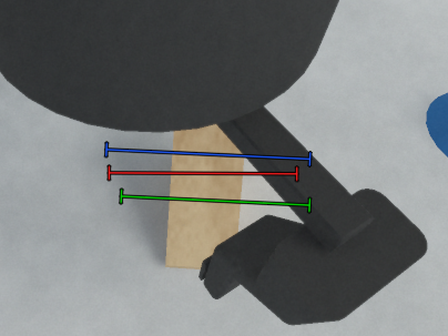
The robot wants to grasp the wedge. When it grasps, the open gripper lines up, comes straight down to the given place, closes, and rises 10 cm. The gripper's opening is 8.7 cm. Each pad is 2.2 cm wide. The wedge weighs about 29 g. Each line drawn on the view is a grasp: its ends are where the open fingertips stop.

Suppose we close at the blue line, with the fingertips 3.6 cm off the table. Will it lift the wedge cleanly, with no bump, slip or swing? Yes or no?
Yes
